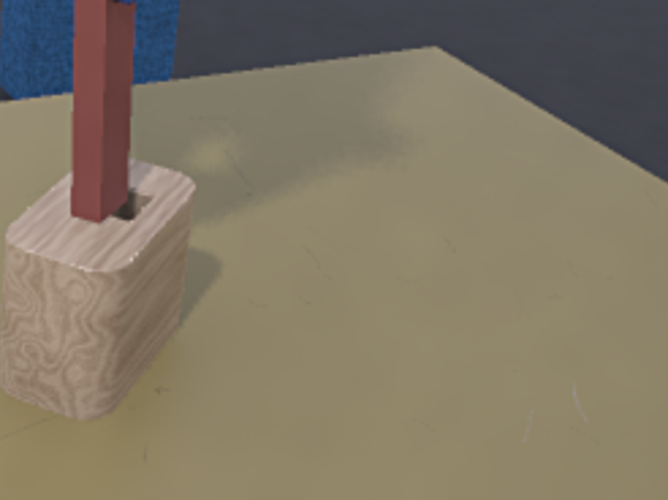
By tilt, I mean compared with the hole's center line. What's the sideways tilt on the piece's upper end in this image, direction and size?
Left, 3°
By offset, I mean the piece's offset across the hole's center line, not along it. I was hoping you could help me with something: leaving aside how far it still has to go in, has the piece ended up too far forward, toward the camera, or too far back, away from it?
forward
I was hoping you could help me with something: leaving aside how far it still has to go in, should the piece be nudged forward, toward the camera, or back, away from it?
back
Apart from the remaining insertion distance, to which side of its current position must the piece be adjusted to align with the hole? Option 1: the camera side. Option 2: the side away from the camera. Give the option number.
2
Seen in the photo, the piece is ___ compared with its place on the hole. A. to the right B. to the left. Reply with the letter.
B
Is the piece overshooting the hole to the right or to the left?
left
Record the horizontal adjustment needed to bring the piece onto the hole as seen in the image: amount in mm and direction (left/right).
7.2 mm right
